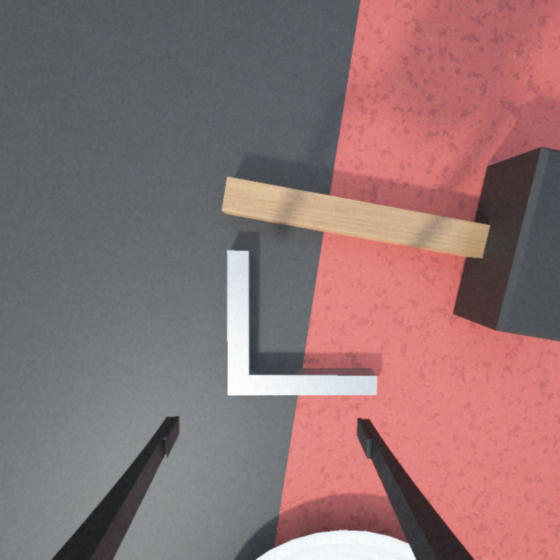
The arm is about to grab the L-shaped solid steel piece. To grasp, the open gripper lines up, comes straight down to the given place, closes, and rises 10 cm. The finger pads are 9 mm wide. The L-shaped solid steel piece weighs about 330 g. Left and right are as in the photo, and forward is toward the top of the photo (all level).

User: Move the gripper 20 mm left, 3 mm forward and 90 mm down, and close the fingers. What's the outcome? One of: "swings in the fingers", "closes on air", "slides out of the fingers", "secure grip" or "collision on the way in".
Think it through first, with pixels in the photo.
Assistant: Open fingertips: (185, 353) and (297, 355)
Their height above the table: 9 mm
Way in: clear.
The fingers overlap it by 6 mm from their tips.
Width at the pads: 13 mm
Once gripped, the pads press on it head-on.
Weight: about 330 g
Center of mass: (273, 350), 25 mm horizontally from the middle of where it's gripped
The pads can hold that.
Answer: secure grip
